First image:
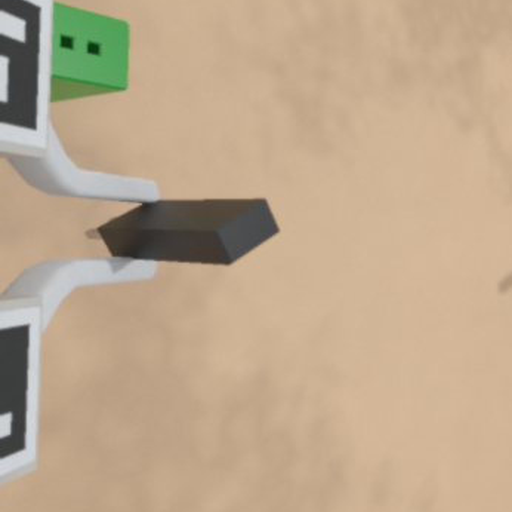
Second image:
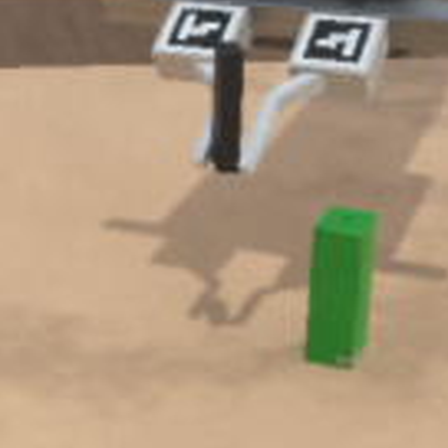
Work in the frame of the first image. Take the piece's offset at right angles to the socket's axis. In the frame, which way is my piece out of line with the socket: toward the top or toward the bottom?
bottom

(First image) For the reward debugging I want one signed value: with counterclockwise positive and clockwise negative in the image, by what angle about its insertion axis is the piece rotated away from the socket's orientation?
30°

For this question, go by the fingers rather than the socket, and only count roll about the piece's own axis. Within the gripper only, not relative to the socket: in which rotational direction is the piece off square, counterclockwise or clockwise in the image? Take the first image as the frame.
Counterclockwise

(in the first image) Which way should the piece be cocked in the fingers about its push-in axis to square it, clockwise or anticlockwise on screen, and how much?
clockwise, 30°

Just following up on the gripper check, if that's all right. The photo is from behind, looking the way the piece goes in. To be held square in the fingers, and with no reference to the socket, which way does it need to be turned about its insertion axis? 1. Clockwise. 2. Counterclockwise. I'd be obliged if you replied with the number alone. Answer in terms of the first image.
1
